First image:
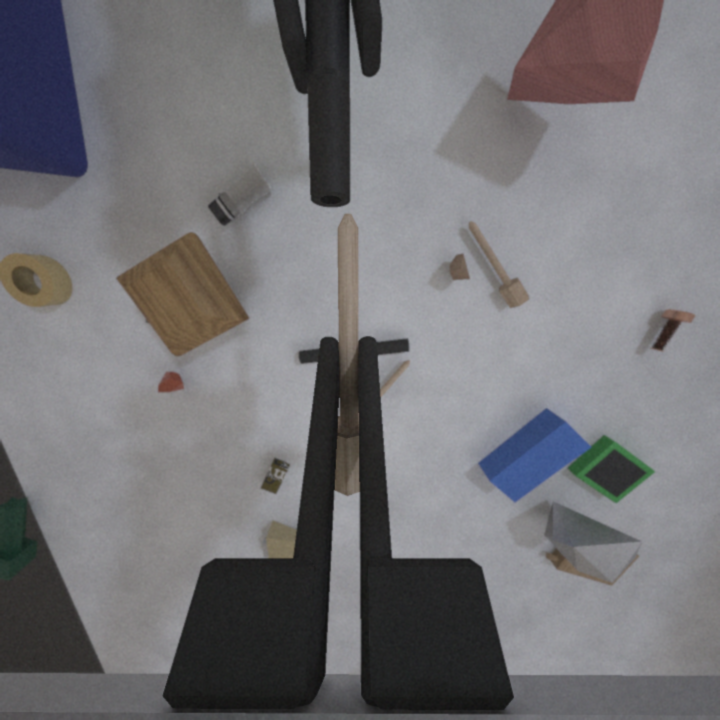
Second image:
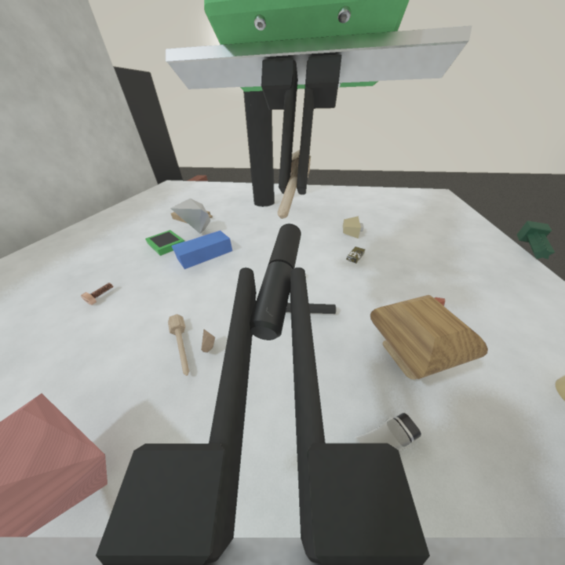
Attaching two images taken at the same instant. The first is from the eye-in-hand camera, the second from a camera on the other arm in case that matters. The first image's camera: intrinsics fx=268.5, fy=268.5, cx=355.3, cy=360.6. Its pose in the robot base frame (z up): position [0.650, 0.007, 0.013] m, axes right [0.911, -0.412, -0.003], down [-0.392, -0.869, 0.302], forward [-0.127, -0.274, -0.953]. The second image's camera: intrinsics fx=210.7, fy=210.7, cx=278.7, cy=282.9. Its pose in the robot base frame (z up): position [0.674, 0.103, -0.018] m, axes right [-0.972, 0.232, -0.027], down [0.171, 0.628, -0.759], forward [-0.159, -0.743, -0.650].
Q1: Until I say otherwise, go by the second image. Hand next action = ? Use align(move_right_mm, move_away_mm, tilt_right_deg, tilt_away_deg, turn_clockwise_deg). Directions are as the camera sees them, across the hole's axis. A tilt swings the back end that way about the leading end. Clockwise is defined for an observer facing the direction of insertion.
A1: align(5.4, 3.2, 0, 0, 0)
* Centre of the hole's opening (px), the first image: (330, 200)
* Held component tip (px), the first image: (347, 214)
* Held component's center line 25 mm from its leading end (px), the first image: (348, 326)
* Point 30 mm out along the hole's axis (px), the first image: (332, 326)
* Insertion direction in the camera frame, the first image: [0.00, -0.98, -0.18]
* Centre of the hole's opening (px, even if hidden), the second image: (290, 233)
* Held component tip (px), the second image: (281, 217)
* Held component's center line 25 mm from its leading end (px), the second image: (290, 190)
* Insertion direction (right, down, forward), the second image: [-0.18, 0.73, -0.66]
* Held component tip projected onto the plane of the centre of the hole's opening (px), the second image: (279, 223)
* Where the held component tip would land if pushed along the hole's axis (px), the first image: (347, 191)
